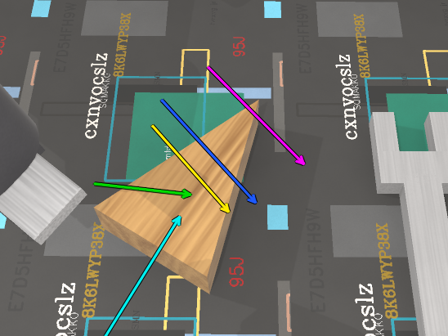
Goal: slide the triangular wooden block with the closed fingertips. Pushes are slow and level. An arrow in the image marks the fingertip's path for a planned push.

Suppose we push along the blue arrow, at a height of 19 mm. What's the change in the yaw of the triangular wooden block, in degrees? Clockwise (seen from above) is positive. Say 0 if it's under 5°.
60
